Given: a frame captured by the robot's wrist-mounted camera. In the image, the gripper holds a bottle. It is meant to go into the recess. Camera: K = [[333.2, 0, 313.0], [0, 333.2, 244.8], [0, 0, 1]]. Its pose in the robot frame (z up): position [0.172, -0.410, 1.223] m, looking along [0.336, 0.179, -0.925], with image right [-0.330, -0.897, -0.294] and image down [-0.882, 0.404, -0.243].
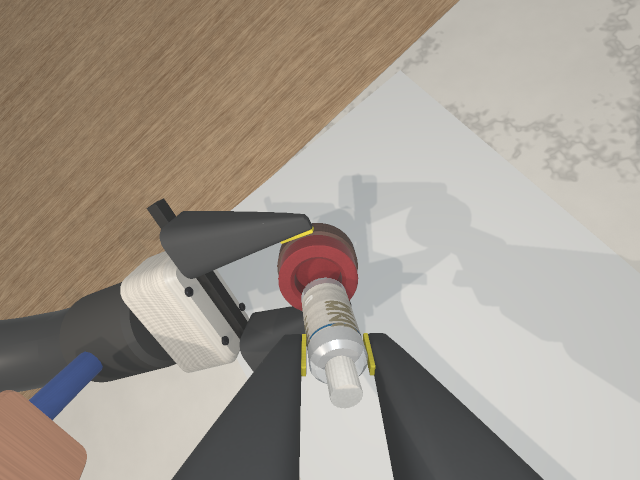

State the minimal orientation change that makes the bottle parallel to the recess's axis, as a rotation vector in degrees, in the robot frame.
[-3, 2, -3]

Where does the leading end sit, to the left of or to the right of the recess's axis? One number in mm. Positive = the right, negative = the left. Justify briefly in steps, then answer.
Leading end at (323, 294), recess at (318, 281)
Gap along the axis ≈ 2.3 mm
Pushed straight in, it lands at (323, 292)
Its miss has a component of 4.3 px to the right
Scale that way ≈ 2.17 px/mm
Offset = 4.3 / 2.17 = 2.0 mm
Answer: 2.0

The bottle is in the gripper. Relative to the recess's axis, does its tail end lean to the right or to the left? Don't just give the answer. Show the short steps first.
Leading end at (323, 294)
50 mm back along its center line: (342, 380)
If it were straight, that would be at (329, 381)
The difference has a component of 13.5 px to the right
At about 3.09 px/mm, that's 13.5 / 3.09 = 4.4 mm
Its tail end leans asin(4.4 / 50) = 5° that way, so its leading end points to the left
Answer: right

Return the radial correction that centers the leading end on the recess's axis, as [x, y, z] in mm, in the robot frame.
[4.4, -0.4, 4.2]

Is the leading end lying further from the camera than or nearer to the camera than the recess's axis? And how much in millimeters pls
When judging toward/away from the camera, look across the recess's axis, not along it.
further, 5.8 mm

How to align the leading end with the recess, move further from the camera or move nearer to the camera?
nearer

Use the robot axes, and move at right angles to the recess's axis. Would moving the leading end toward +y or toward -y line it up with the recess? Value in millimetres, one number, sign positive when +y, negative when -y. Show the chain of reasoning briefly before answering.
Move to the right ≈ -2.0 mm, along [-0.28, -0.92, -0.27]
Move further from the camera ≈ -5.8 mm, along [-0.67, 0.39, -0.63]
y: -2.0 × -0.92 + -5.8 × 0.39 = -0.4 mm
Answer: -0.4

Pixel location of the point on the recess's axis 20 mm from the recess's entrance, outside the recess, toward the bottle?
(319, 307)

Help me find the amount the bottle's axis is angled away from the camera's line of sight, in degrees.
34°

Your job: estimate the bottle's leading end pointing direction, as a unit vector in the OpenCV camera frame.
[-0.10, -0.42, 0.90]

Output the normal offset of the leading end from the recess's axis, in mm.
6.1 mm
